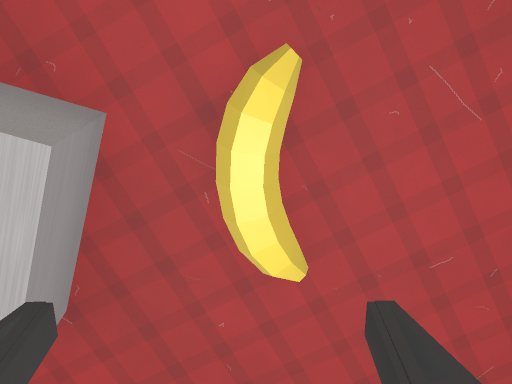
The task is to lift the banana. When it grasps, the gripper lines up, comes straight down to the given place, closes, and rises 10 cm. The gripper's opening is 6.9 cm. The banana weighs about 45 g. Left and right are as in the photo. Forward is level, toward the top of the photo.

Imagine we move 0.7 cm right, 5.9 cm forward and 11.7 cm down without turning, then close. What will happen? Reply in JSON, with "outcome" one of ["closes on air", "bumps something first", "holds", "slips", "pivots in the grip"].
{"outcome": "closes on air"}

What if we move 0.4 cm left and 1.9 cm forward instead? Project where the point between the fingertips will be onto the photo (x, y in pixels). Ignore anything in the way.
(188, 242)

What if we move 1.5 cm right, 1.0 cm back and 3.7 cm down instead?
(273, 279)

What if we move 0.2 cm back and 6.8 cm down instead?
(227, 213)

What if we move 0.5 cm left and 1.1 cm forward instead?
(187, 274)

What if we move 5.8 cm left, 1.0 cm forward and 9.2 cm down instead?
(81, 164)
